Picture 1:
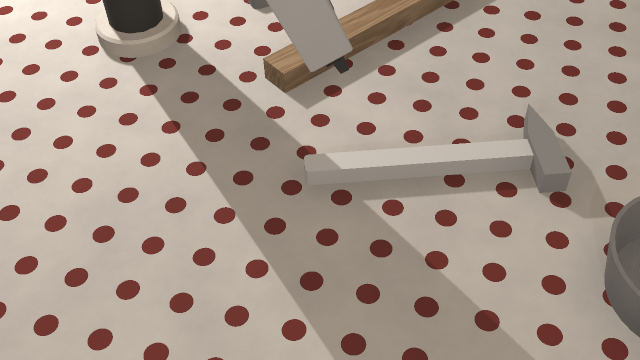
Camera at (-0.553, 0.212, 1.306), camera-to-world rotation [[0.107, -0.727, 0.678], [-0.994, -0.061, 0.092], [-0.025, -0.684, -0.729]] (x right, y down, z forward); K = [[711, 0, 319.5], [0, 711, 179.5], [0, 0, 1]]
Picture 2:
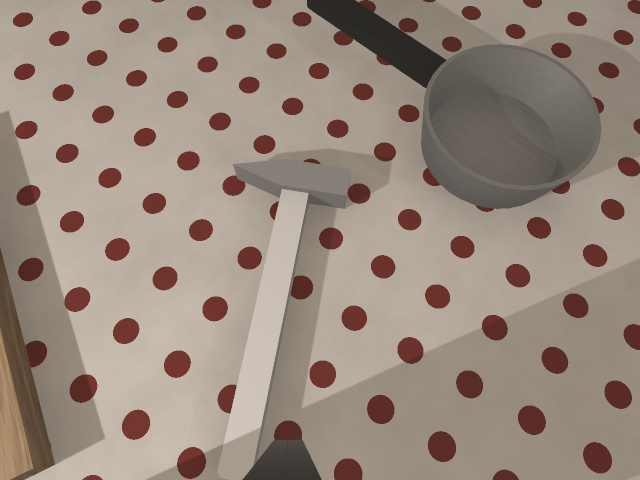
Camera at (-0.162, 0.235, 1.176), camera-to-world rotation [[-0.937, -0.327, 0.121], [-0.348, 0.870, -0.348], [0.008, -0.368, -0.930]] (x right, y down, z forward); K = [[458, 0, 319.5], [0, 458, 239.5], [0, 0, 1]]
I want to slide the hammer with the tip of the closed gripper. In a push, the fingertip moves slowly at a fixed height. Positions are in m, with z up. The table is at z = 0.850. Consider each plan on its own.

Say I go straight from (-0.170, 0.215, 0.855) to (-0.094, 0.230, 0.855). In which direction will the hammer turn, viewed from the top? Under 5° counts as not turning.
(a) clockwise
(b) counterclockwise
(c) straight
a

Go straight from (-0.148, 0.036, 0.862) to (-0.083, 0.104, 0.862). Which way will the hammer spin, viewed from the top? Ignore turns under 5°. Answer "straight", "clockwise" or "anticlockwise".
straight

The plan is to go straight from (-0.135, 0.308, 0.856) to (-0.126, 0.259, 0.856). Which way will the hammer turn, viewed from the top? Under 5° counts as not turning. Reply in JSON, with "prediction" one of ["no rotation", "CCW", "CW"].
{"prediction": "no rotation"}
